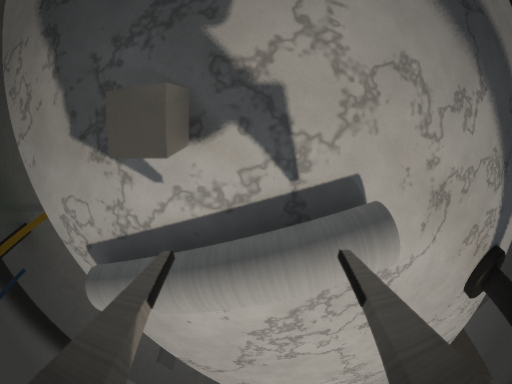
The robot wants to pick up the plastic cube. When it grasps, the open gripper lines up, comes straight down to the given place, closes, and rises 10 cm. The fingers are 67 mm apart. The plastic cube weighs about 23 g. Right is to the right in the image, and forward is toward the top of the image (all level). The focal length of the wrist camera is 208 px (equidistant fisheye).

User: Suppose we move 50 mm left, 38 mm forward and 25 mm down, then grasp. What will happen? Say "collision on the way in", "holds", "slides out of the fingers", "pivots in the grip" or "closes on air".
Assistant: holds

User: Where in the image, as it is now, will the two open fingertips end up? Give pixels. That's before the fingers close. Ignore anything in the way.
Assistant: [97, 155] and [217, 146]
